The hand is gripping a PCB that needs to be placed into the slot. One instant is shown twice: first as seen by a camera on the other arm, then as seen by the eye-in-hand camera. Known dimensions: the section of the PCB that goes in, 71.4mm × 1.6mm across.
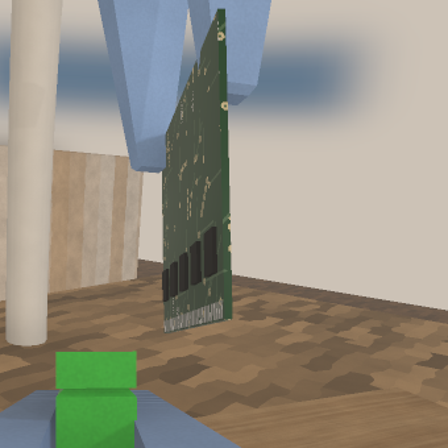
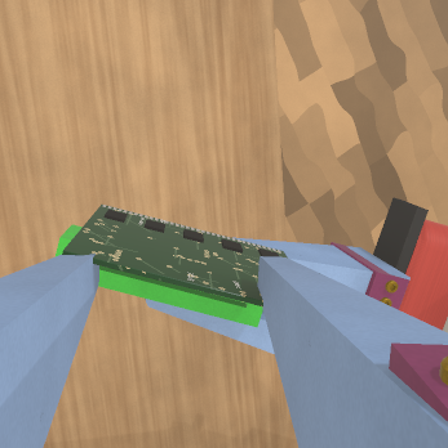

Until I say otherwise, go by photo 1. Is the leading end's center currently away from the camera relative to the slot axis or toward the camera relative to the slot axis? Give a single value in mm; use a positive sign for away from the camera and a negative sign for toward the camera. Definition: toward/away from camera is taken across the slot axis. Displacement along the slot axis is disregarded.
-3.2
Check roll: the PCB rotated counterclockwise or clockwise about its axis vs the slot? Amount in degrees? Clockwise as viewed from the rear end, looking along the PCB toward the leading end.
0°
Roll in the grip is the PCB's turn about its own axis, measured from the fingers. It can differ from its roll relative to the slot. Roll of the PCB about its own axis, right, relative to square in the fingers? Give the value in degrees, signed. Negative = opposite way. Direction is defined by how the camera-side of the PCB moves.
-13
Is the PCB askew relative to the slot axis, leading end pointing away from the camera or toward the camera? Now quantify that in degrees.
0°
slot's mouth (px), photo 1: (91, 352)
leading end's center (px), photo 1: (189, 328)
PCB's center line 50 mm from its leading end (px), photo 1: (186, 141)
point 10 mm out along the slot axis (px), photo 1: (90, 315)
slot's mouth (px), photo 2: (160, 283)
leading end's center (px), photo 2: (192, 229)
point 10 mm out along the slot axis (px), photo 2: (159, 291)
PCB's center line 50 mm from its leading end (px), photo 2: (195, 270)
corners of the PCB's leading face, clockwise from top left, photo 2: (105, 204), (279, 250), (278, 253), (104, 208)
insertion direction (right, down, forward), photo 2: [-0.02, -0.13, 0.99]
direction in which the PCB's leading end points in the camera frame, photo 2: [-0.02, -0.13, 0.99]
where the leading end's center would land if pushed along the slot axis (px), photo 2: (192, 226)
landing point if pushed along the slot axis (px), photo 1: (190, 351)
